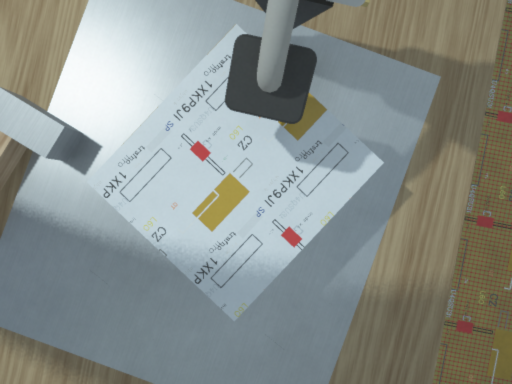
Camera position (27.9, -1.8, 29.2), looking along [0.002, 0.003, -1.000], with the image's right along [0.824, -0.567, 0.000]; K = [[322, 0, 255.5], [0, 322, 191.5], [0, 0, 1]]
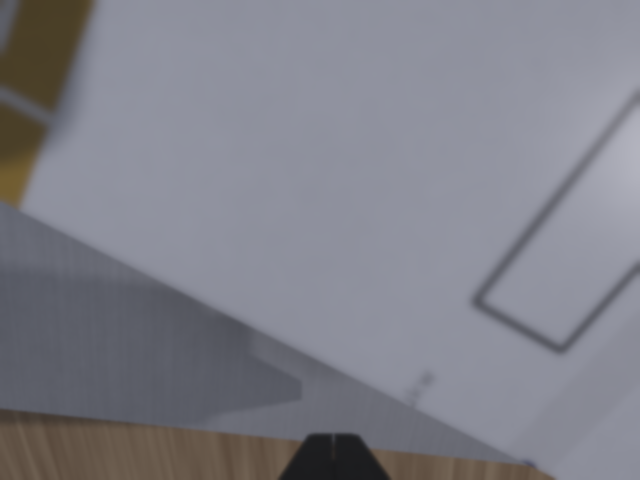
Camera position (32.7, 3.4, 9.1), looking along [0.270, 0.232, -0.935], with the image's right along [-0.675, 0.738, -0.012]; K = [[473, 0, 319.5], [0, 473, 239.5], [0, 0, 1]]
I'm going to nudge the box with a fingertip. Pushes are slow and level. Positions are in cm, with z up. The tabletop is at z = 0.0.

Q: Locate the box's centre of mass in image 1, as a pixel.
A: (237, 174)
